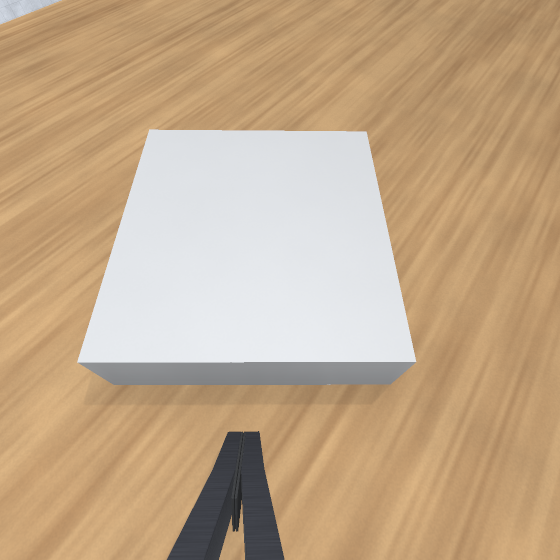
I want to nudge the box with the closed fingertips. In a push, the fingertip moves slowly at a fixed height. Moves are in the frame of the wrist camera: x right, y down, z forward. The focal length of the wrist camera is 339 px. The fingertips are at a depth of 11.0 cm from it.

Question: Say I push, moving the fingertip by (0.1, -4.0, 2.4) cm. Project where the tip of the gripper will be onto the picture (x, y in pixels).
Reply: (252, 314)

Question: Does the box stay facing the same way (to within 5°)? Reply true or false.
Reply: true

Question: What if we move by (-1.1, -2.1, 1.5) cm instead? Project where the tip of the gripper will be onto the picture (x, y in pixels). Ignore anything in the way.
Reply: (218, 367)

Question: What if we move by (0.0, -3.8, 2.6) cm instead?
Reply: (250, 319)
